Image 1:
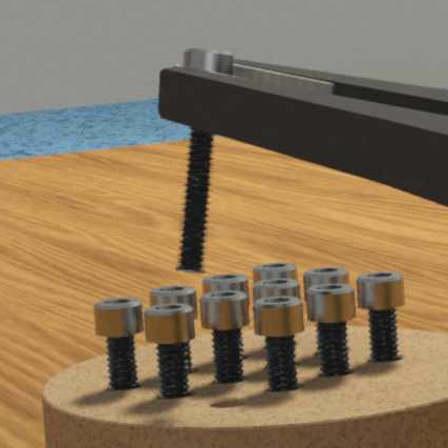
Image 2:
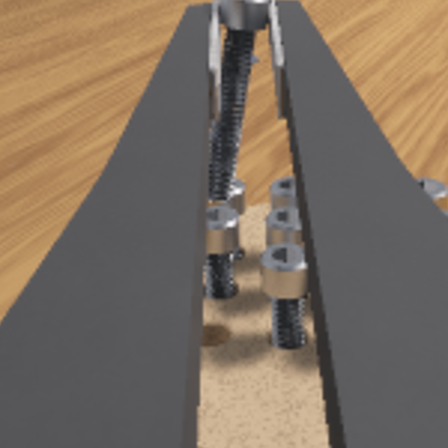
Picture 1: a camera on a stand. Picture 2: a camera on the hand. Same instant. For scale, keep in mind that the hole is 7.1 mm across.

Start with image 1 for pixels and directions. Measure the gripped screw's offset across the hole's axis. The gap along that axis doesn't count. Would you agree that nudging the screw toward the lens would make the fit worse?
No

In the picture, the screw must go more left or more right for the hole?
More right

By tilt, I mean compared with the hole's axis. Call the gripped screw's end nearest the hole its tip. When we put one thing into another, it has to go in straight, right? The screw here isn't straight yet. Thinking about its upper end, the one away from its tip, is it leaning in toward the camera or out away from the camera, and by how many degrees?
Out away from the camera, 6.1 degrees.

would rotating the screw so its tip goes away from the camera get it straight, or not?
yes

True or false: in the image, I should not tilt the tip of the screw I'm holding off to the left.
True

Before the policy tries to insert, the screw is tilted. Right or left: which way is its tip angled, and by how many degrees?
Left, 9.0 degrees

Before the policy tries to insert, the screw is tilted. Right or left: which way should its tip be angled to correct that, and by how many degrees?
Right, 9.0 degrees
